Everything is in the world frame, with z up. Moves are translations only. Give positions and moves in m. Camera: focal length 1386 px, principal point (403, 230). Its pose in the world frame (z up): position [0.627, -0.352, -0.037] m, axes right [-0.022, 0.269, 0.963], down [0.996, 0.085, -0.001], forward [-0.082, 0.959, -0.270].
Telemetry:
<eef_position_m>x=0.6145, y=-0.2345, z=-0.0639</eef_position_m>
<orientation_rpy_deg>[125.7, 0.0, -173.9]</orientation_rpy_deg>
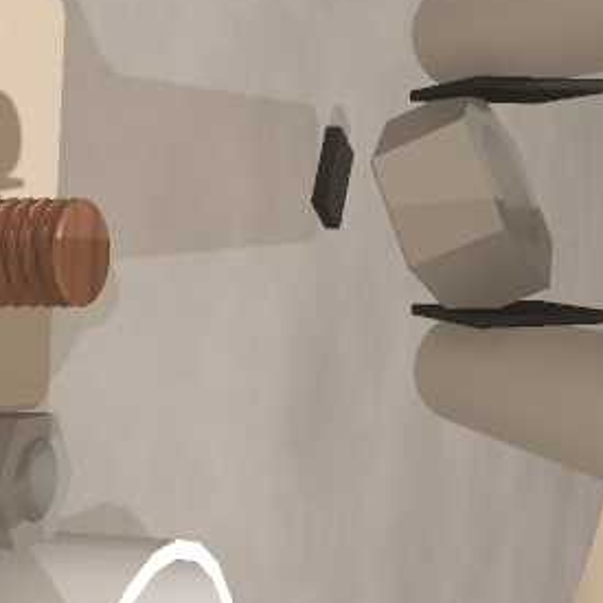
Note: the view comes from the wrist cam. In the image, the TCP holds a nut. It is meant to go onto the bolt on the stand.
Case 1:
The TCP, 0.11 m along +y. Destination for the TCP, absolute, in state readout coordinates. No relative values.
x=0.6145, y=-0.1245, z=-0.0639

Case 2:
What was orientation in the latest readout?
[125.7, 0.0, -173.9]
